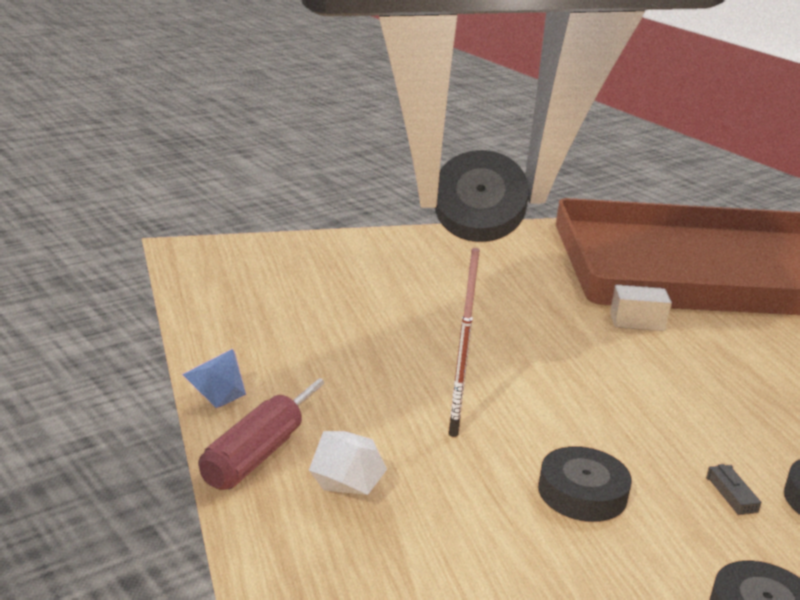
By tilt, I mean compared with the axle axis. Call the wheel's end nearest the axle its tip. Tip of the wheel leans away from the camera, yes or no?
Yes
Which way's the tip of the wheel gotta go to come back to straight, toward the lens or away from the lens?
Toward
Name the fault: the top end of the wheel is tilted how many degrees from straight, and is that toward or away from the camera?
34 degrees toward the camera
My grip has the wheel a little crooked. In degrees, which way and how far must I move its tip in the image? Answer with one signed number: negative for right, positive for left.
3°
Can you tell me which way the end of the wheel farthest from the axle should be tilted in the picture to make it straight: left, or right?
Right
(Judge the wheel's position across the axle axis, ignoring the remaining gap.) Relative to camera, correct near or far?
Near
